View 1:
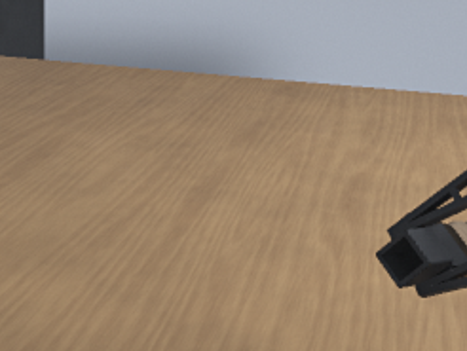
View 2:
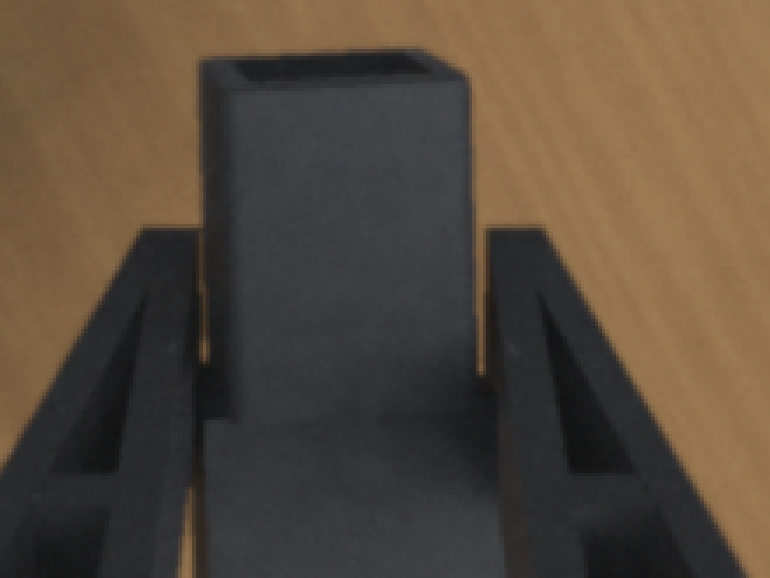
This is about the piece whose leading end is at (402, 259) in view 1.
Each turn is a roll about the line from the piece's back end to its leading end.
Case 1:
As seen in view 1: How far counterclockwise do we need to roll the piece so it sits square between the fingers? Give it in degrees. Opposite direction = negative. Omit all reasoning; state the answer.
-10

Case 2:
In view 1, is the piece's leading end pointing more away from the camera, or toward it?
Toward

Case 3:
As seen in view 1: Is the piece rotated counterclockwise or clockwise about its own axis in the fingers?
Counterclockwise
